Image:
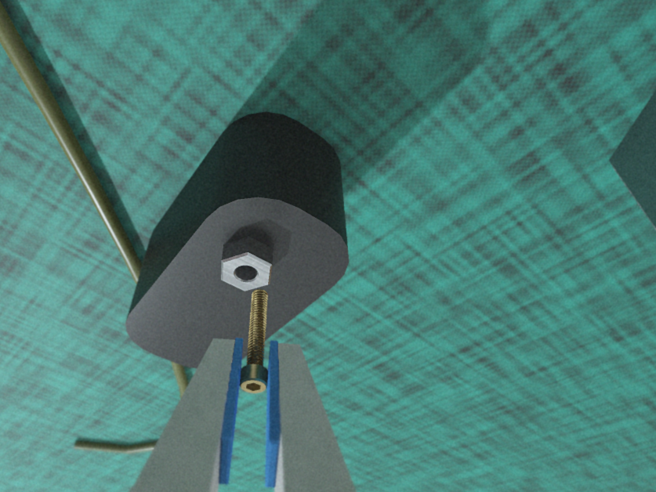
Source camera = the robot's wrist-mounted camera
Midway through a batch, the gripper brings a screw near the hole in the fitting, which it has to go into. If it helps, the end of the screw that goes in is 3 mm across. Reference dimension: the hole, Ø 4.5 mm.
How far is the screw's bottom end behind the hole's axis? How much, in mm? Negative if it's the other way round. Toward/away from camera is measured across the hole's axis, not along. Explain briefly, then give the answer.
Tip at [259, 293], hole at [246, 273]
Gap along the axis ≈ 6.6 mm
Pushed straight in, it lands at [261, 268]
Its miss has a component of 6.7 px toward the viewer
Scale that way ≈ 3.42 px/mm
Offset = 6.7 / 3.42 = 2.0 mm
=> -2.0
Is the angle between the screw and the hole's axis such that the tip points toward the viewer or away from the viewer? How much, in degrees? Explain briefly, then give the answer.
If it were straight, the screw would be seen about 50° from end-on
It's seen about 50° from end-on
Its tail end leans 50 - 50 = 0°
=> 0°
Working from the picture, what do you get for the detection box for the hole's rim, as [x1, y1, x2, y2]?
[235, 266, 257, 281]
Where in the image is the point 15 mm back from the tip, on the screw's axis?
[255, 361]
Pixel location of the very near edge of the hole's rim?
[246, 266]
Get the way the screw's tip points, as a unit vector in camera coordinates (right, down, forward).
[0.05, -0.75, 0.66]
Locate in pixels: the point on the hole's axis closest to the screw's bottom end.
[243, 299]
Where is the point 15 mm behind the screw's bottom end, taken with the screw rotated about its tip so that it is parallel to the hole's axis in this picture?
[255, 361]
